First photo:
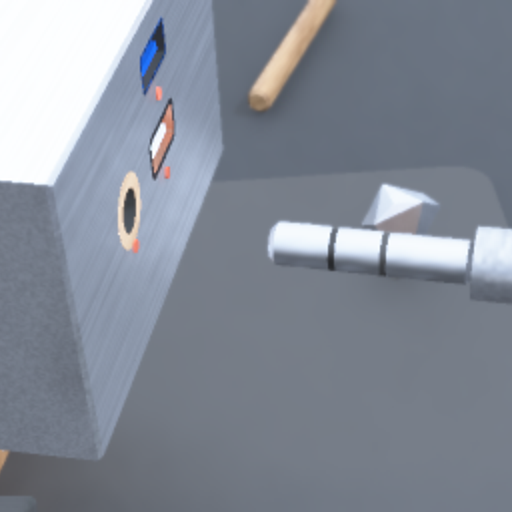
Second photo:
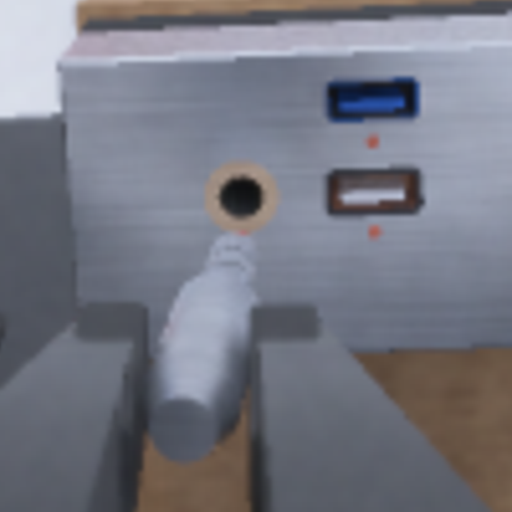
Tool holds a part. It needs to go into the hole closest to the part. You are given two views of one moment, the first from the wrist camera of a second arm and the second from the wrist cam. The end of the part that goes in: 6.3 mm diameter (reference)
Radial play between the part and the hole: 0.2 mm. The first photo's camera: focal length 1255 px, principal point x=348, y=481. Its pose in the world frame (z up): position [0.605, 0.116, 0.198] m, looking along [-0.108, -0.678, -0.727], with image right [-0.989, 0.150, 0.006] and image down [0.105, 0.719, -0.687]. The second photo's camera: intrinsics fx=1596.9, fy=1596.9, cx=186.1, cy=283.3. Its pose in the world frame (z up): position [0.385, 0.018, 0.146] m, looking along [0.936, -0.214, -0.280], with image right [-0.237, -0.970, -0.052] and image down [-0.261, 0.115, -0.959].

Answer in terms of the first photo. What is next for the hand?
Swing the part's rear end 3 degrees to the far side, pivoting on its tip. Shift the part 3 mm toward the top of the picture and 1 mm to the near side. Then push it straight in.
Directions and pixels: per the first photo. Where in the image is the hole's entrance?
x=129, y=211
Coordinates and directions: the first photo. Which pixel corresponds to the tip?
x=271, y=242
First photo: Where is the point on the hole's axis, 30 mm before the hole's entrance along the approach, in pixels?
x=330, y=229
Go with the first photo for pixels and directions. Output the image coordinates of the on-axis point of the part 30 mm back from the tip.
x=474, y=263
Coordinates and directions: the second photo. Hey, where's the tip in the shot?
x=235, y=253
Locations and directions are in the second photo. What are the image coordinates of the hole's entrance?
x=241, y=197
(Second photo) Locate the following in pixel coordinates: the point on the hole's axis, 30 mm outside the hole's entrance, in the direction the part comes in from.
x=236, y=249
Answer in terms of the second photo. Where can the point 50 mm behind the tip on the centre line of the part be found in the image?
x=202, y=365
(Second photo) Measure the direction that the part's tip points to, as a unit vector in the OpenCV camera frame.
[0.10, -0.26, 0.96]
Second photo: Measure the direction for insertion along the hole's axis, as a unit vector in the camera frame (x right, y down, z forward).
[0.05, -0.28, 0.96]
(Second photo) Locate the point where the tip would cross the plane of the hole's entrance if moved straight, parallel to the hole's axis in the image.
x=238, y=216
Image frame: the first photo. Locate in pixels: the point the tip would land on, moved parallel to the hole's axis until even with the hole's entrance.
x=130, y=229
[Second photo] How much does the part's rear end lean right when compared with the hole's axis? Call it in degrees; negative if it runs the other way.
-3
